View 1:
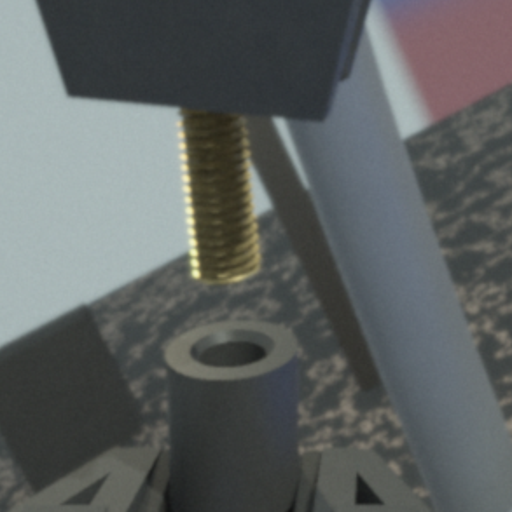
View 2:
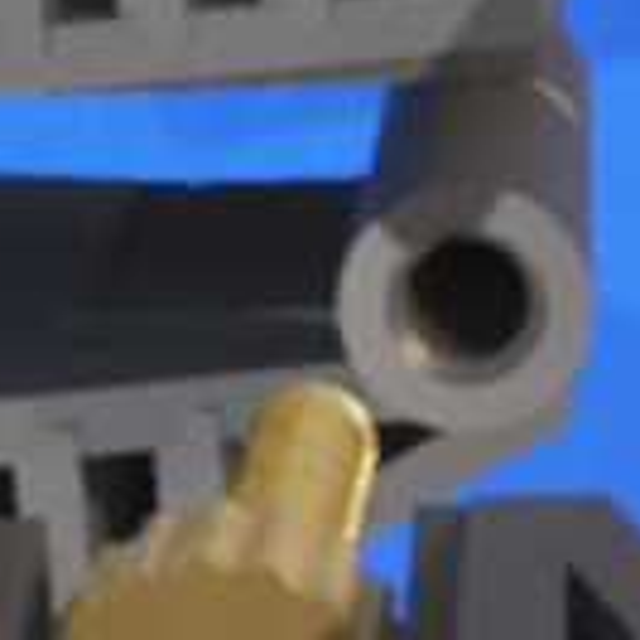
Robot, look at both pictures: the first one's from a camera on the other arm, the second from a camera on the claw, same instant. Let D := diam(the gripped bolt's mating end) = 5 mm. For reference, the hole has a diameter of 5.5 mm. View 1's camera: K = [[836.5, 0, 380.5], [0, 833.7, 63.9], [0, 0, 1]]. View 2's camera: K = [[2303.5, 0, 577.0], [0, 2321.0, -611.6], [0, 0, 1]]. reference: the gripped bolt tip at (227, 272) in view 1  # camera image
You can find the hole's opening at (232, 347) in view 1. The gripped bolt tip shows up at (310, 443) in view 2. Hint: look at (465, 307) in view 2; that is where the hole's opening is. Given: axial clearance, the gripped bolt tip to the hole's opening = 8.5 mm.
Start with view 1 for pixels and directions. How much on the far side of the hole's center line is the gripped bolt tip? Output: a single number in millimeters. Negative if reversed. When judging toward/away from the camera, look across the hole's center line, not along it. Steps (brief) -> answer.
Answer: View 1: leading end at (227, 272), hole at (232, 347)
View 2: leading end at (310, 443), hole at (465, 307)
Let g be the gap along the axis, d the offset away from view 1's camera, and s the offset to the right in view 1
s ≈ -0.2 mm
In view 1 it looks 5.3 mm out along the axis: 0.9 g + 0.43 d = 5.3
In view 2 it looks -5.3 mm across the axis (right is positive): 0.93 d + 0.36 s = -5.3
Solving: g = 8.6 mm, d = -5.6 mm
Final answer: -5.6
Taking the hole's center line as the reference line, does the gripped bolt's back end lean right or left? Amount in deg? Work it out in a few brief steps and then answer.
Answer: Leading end at (227, 272)
10 mm back along its center line: (214, 142)
If it were straight, that would be at (224, 141)
The difference has a component of 10.2 px left
At about 13.98 px/mm, that's 10.2 / 13.98 = 0.7 mm
Its back end leans asin(0.7 / 10) = 4° that way, so its leading end points right
Final answer: left, 4 degrees
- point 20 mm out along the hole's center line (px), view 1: (227, 108)
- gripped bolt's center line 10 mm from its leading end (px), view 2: (268, 580)
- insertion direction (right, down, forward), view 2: [0.01, -0.08, 1.00]
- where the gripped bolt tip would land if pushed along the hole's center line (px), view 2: (335, 334)
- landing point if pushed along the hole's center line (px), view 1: (230, 381)
